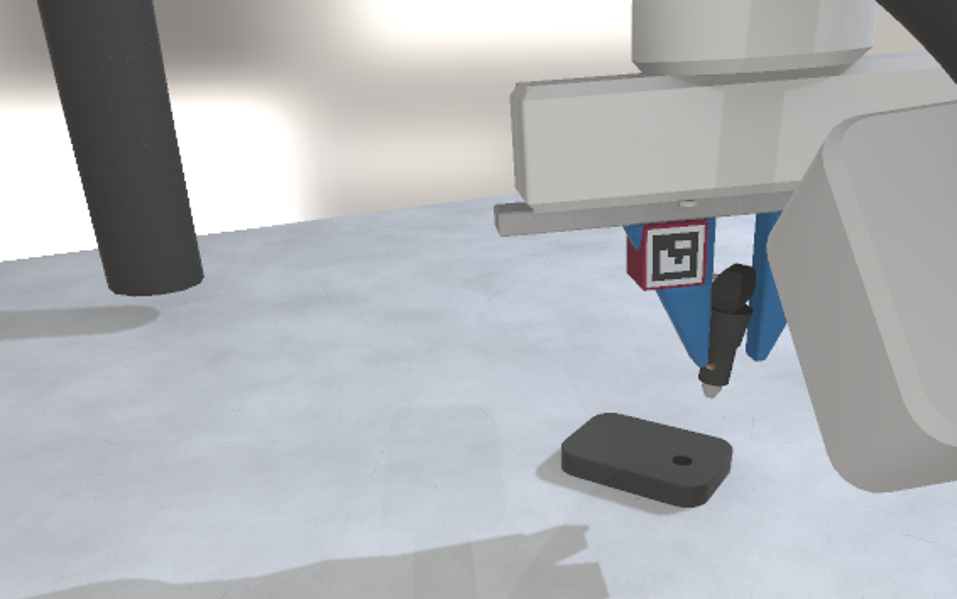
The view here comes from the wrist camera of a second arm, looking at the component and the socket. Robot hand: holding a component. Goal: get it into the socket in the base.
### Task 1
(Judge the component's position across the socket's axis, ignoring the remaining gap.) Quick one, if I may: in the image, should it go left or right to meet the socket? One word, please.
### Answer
left
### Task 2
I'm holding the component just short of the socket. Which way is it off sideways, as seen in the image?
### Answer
Right.
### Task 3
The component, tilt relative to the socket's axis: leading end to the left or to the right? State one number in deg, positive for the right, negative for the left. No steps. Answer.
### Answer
-6
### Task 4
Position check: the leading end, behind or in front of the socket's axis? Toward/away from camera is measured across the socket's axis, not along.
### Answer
In front
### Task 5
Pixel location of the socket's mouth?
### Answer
(682, 460)
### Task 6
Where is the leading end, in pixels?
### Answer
(709, 395)
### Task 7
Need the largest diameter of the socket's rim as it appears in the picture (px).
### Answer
20 px
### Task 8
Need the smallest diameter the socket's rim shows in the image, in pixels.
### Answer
9 px
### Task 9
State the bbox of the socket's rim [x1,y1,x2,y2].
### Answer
[672, 455, 692, 465]
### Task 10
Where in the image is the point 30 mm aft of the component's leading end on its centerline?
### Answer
(731, 299)
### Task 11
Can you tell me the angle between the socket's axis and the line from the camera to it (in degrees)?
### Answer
61°
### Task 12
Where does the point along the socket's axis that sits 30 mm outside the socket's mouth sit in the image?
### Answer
(690, 374)
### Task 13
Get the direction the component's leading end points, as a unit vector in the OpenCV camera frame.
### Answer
[-0.08, 0.87, 0.48]
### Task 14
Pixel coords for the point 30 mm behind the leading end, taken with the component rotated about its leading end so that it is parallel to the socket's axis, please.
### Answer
(720, 298)
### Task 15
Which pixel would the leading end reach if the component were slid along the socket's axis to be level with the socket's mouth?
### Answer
(701, 472)
